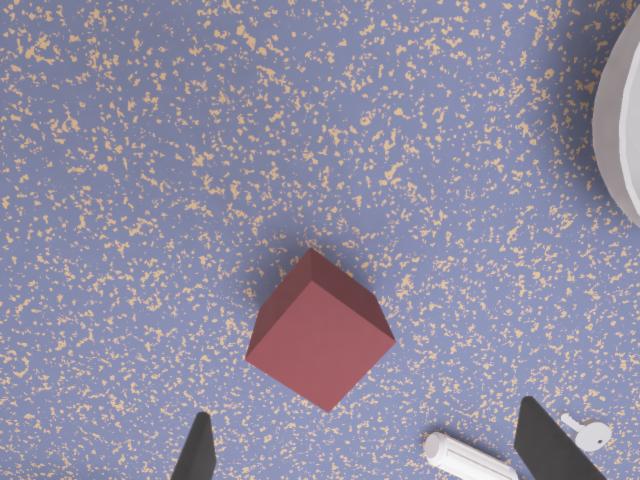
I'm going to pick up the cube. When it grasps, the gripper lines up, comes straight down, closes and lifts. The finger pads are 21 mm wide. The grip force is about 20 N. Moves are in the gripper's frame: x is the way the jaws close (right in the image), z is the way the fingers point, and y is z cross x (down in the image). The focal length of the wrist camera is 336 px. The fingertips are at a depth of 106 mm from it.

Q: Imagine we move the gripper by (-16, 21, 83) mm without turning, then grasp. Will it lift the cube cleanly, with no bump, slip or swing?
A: Yes
